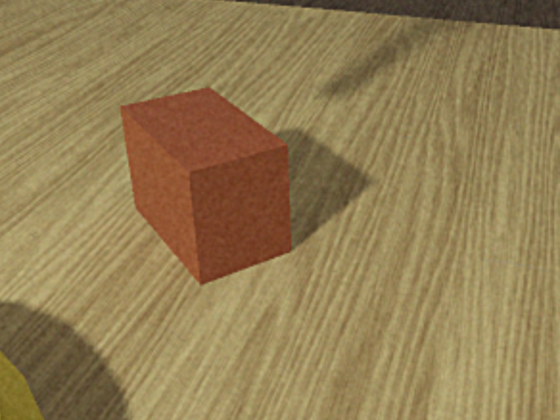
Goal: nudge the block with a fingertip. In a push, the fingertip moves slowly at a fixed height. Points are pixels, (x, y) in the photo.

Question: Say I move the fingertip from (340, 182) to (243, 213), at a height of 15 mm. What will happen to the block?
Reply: It slides, and turns clockwise by about 30° (seen from above).
